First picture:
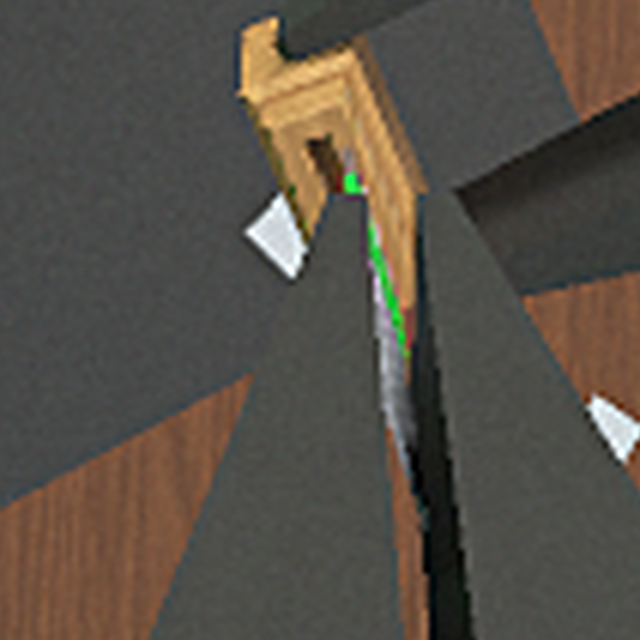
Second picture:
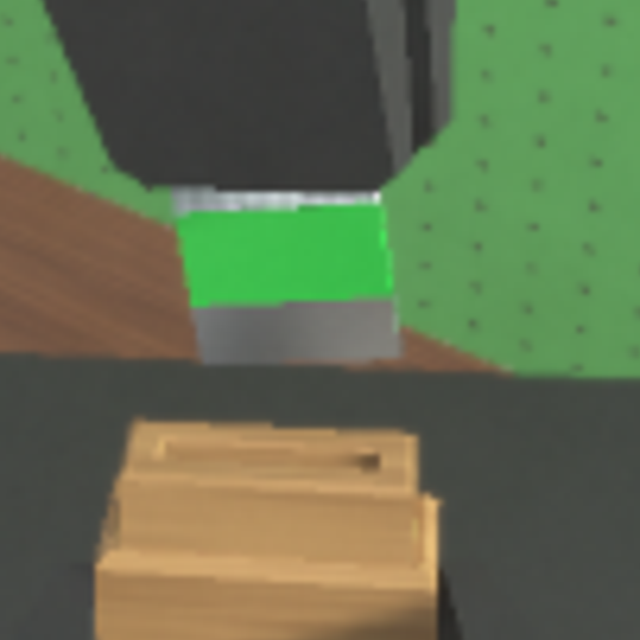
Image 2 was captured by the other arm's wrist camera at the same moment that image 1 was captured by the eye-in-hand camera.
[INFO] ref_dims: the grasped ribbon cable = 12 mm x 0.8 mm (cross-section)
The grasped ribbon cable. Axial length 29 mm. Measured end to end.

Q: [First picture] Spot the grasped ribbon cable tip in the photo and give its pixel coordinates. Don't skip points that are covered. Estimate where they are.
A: (368, 218)

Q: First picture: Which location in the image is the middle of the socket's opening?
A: (346, 216)

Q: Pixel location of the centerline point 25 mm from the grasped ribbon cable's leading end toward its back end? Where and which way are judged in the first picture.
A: (398, 420)

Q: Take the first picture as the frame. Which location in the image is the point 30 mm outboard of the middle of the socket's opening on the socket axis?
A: (359, 392)

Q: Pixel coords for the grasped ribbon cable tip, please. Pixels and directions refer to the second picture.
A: (301, 359)

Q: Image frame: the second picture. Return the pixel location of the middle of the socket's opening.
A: (268, 452)

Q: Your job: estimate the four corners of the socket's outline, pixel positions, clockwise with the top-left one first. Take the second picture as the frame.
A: (164, 438), (376, 449), (375, 466), (160, 455)

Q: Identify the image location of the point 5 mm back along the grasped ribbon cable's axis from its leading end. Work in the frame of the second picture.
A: (289, 283)

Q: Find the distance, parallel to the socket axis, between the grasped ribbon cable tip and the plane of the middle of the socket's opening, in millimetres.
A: 8.0 mm

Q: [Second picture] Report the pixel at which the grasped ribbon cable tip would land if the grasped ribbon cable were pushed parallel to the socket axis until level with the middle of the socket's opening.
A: (302, 475)

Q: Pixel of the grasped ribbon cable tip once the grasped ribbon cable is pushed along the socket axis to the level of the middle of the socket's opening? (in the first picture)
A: (364, 179)

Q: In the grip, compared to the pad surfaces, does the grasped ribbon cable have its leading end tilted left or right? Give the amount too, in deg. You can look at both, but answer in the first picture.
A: left, 2°

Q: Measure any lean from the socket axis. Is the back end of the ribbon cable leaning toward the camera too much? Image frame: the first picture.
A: No

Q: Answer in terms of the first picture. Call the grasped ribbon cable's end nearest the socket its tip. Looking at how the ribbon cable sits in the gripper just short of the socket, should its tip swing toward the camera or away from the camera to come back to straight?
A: Its tip should swing 8° away from the camera.

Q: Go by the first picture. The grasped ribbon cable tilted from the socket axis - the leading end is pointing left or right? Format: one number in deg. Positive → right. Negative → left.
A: -2

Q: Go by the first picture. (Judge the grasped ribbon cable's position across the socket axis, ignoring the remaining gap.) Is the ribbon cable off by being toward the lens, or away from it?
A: Toward the lens, 2.8 mm.

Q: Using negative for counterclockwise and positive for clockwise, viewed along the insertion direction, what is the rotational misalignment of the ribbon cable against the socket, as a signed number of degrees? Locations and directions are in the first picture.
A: +5°

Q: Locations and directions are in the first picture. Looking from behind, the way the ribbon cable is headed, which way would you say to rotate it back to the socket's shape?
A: Counterclockwise.

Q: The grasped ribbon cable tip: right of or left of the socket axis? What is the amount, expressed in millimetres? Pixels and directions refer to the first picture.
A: right, 1.6 mm

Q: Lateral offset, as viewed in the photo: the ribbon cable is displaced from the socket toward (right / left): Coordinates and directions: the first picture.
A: Right

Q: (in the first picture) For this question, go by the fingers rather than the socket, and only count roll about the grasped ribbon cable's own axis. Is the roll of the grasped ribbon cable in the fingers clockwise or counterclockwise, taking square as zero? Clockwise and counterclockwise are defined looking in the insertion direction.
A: counterclockwise

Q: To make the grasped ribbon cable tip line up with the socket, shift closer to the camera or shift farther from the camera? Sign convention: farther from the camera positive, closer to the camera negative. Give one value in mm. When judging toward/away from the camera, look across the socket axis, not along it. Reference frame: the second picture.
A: +2.5

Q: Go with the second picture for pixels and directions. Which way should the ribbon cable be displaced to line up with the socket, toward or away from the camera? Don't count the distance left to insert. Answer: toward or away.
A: away
